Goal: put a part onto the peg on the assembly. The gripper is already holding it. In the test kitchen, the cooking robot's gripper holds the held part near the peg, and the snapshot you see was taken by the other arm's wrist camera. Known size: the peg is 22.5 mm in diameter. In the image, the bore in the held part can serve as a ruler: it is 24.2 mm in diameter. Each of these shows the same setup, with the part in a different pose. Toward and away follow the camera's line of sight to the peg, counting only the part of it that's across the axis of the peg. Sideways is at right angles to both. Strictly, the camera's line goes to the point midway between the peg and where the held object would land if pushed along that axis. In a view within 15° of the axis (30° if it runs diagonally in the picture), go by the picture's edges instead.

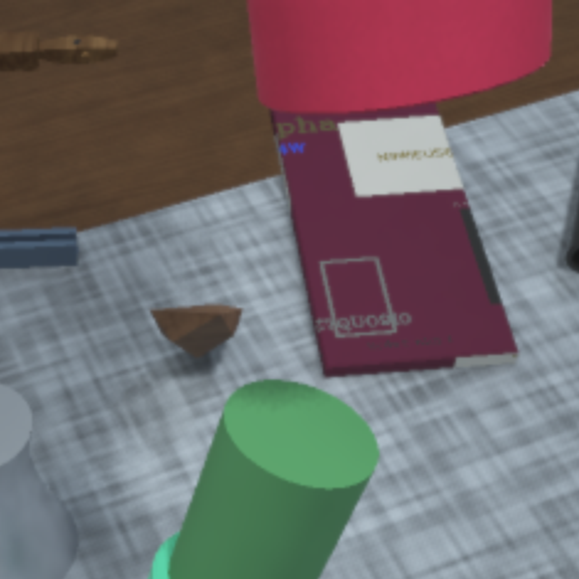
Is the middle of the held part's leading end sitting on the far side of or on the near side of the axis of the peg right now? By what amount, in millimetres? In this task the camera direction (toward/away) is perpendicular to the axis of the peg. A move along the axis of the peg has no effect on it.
0 mm

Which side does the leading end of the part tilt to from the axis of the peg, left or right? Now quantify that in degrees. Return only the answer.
right, 26.4°

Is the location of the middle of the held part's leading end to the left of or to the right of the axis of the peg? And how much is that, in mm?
left, 5 mm

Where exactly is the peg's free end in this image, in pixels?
(302,431)

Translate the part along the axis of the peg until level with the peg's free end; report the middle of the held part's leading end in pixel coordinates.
(266,415)

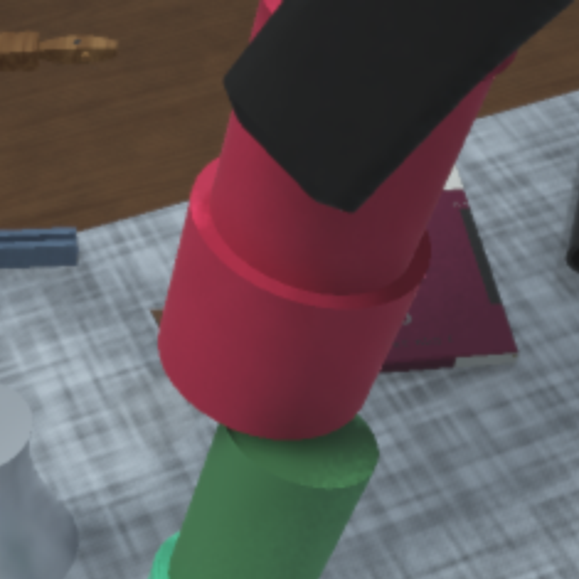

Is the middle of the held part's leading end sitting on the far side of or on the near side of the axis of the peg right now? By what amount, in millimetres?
far side, 8 mm

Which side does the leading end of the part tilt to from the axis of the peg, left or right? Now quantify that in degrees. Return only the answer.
right, 0.6°

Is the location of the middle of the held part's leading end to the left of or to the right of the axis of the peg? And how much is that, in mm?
left, 9 mm

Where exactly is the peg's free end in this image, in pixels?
(302,431)

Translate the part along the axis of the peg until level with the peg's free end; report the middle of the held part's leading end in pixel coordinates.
(256,380)

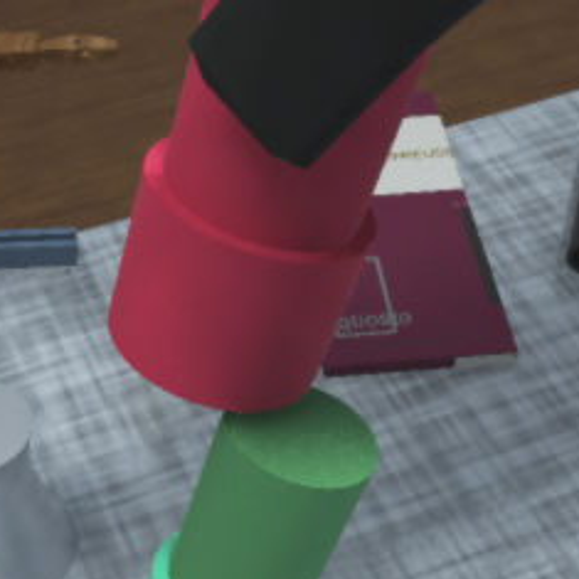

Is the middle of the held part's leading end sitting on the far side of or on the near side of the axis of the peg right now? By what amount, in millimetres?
far side, 9 mm

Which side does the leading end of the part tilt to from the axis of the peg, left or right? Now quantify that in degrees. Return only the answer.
0.0°

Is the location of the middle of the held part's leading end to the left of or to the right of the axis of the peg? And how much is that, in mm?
left, 16 mm

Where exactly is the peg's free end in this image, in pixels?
(302,431)

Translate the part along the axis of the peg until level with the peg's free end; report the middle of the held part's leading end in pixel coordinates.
(207,358)

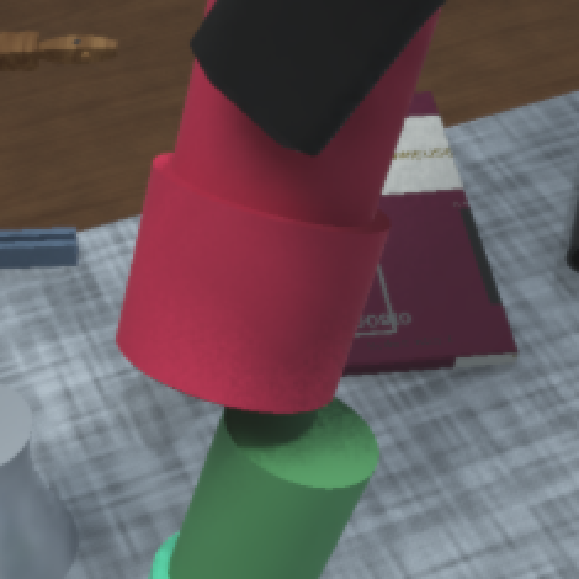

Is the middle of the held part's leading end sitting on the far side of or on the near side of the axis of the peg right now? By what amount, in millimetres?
far side, 1 mm

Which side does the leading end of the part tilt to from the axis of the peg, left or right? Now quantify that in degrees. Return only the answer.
right, 4.5°

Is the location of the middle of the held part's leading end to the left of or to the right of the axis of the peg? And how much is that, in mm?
left, 13 mm

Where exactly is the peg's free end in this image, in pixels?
(302,431)

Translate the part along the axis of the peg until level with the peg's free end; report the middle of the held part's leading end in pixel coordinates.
(216,391)

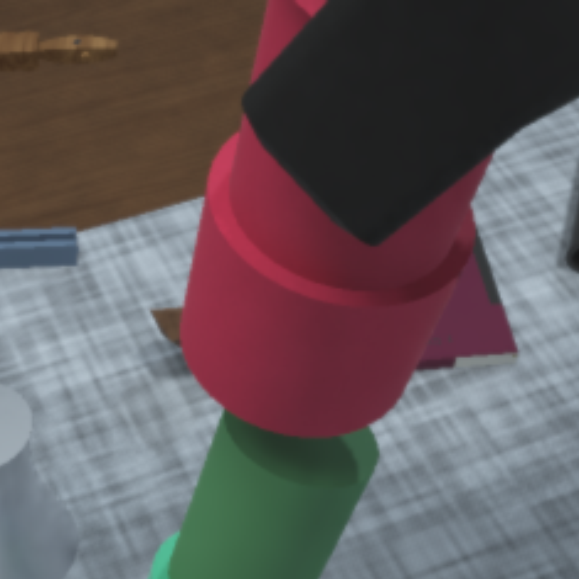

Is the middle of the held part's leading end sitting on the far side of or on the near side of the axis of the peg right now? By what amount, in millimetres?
0 mm

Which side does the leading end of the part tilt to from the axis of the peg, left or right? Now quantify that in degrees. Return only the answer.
right, 1.9°

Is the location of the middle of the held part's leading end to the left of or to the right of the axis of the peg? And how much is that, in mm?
left, 5 mm

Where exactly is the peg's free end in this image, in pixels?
(302,431)

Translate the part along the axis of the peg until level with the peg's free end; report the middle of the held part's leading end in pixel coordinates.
(267,416)

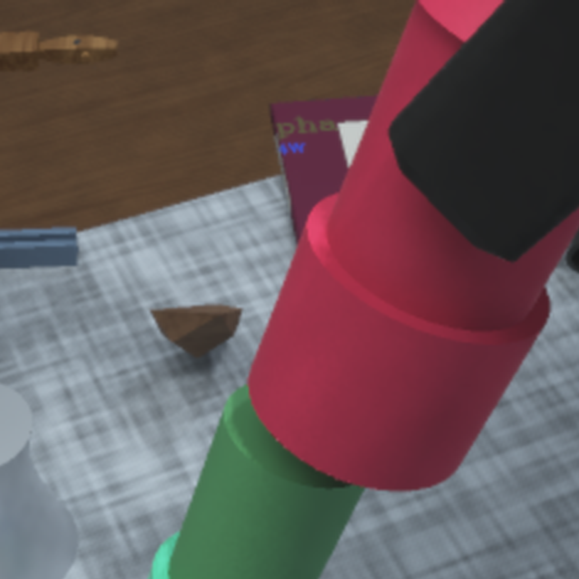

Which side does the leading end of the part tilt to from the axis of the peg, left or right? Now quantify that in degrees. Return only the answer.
left, 0.8°

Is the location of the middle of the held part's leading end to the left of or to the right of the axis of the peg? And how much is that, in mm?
right, 6 mm

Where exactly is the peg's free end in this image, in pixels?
(302,431)

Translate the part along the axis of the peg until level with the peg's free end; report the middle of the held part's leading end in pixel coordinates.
(340,447)
